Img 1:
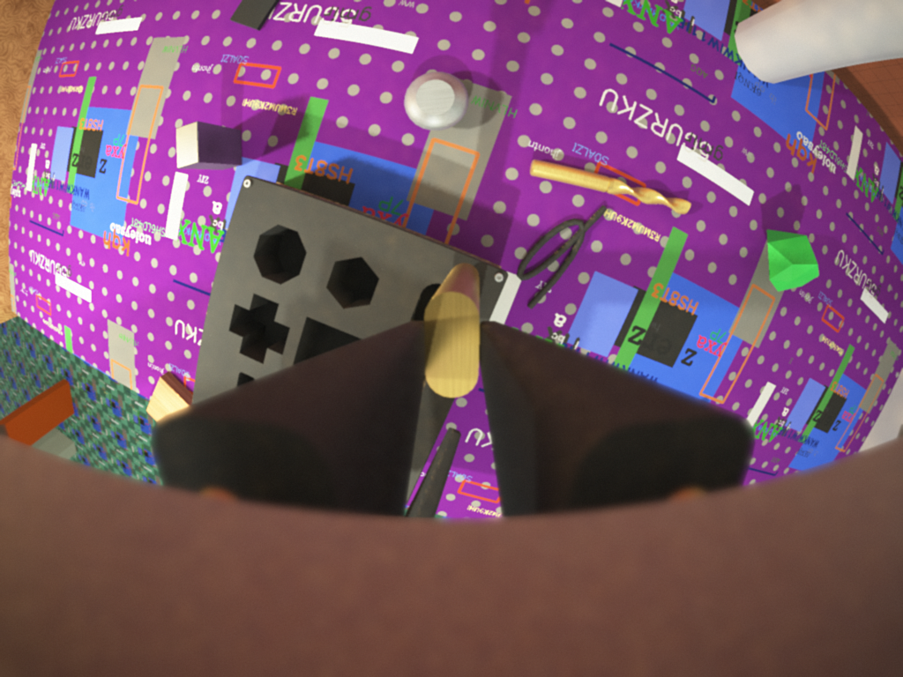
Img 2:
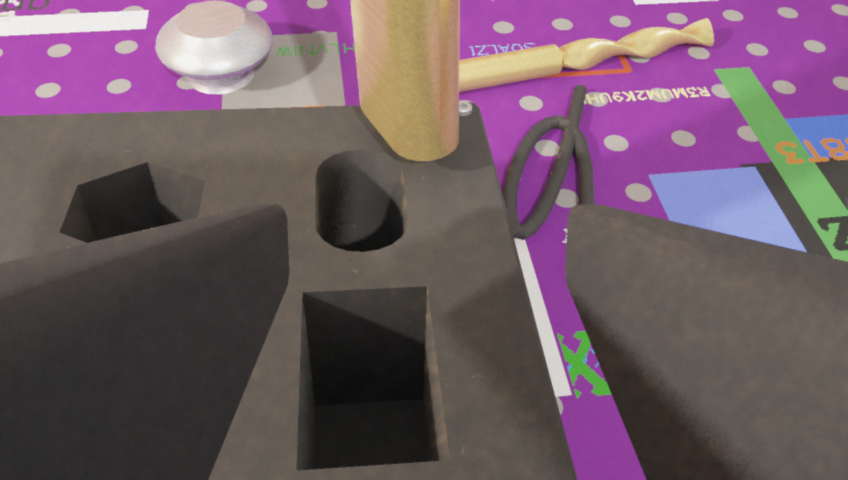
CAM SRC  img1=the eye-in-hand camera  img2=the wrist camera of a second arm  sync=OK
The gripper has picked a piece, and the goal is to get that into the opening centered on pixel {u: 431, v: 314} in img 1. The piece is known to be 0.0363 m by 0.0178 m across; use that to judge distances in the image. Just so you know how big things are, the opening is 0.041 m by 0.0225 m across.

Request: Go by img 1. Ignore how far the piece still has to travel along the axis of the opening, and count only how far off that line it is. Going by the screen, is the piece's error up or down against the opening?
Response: The error is up on the screen.
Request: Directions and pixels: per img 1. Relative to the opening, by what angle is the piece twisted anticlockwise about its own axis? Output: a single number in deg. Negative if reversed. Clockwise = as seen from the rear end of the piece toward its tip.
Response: 22
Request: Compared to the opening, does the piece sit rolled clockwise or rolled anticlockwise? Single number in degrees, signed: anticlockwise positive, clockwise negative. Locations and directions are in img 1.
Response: 22
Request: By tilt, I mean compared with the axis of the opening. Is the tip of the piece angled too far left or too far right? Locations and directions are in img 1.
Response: Too far right
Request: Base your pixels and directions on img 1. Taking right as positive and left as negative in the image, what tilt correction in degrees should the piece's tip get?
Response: -4°
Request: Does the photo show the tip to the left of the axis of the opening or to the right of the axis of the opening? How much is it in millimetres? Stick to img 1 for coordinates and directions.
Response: right, 20.7 mm
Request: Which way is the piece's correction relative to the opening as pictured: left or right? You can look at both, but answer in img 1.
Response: Left
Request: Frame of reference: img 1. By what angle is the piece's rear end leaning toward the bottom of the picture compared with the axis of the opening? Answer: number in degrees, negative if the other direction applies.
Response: 1
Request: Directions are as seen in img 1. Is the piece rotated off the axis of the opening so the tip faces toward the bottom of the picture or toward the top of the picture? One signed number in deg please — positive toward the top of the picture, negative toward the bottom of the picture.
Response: 1
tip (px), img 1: (464, 292)
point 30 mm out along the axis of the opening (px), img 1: (428, 324)
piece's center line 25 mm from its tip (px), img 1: (462, 299)
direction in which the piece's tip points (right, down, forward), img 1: [0.06, -0.26, 0.96]
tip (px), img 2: (408, 120)
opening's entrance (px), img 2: (360, 196)
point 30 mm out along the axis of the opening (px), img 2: (356, 92)
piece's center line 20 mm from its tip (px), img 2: (405, 54)
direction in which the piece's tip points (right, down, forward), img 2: [0.02, 0.72, 0.69]
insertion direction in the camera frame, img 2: [-0.02, 0.75, 0.66]
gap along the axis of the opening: 7.8 mm
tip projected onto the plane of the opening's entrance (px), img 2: (408, 145)
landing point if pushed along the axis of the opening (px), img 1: (464, 290)
